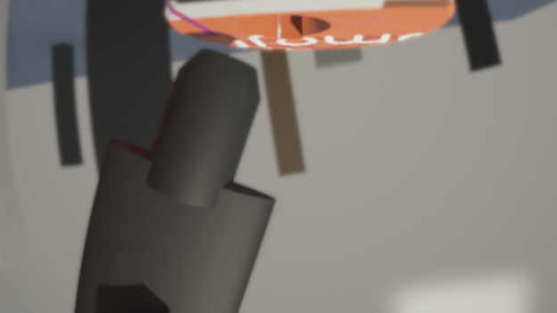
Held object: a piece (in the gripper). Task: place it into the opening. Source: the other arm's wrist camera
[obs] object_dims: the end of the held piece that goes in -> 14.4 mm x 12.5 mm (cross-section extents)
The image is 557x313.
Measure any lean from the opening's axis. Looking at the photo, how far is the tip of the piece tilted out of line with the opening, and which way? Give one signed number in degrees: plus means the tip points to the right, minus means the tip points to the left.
20°
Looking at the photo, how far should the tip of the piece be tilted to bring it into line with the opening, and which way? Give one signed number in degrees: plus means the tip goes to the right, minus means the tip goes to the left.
-20°
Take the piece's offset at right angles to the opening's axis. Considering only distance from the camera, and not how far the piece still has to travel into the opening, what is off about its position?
It is too far from the camera
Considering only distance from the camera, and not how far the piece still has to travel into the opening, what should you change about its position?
Move it closer to the camera
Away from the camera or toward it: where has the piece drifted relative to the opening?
Away from it
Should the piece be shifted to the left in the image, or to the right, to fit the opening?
It should be shifted to the right.
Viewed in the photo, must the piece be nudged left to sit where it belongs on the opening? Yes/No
No
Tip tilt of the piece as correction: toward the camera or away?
As correction, the tip should be tilted 3° toward the camera.
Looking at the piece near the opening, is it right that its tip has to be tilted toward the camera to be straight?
Yes
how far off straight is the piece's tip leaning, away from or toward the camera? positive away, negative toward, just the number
+3°
